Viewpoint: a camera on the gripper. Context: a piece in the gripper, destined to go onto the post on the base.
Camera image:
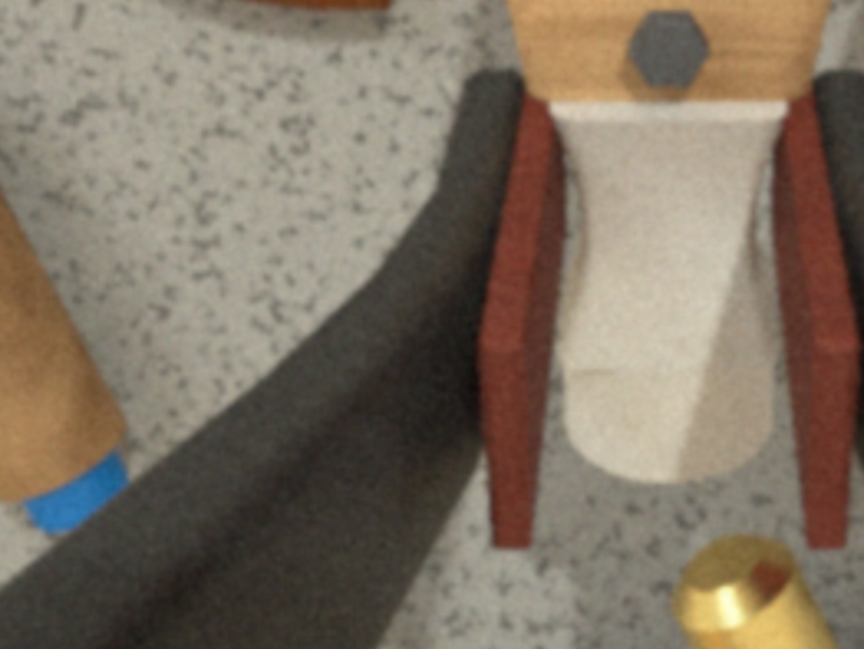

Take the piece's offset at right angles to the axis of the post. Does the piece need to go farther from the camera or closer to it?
Farther from the camera, by 0.8 mm.
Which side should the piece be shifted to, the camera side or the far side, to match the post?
The far side, 0.8 mm.
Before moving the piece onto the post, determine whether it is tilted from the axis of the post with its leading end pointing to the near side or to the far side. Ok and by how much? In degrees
10 deg to the far side
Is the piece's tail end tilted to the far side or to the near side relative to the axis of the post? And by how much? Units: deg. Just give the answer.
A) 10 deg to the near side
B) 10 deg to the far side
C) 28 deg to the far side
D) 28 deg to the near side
A
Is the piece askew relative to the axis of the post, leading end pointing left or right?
left
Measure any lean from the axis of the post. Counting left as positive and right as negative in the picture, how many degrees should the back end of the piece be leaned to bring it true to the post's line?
22°
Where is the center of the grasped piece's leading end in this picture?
(668, 422)
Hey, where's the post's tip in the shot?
(722, 562)
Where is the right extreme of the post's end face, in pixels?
(759, 542)
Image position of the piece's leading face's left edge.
(569, 439)
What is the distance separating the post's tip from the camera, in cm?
13.7 cm
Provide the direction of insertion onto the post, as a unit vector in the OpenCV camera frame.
[0.40, 0.86, 0.33]
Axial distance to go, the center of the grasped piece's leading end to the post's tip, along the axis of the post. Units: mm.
13.5 mm
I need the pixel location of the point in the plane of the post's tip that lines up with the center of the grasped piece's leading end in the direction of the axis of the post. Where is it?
(738, 560)
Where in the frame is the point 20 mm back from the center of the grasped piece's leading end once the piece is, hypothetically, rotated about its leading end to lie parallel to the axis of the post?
(555, 198)
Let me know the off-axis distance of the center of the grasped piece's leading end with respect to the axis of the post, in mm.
1.4
